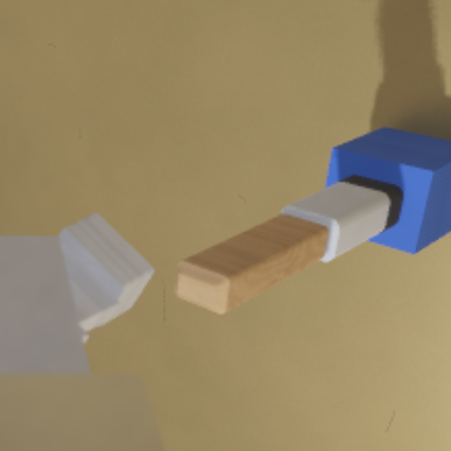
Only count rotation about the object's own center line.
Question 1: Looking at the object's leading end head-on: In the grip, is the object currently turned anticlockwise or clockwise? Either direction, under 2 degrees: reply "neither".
Anticlockwise
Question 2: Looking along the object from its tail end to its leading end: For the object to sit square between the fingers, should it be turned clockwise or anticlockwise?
Anticlockwise
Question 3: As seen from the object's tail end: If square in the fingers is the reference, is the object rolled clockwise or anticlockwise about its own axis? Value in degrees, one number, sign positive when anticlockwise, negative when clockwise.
-28
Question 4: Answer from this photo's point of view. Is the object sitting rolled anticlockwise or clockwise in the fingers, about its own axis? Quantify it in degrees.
28 degrees clockwise
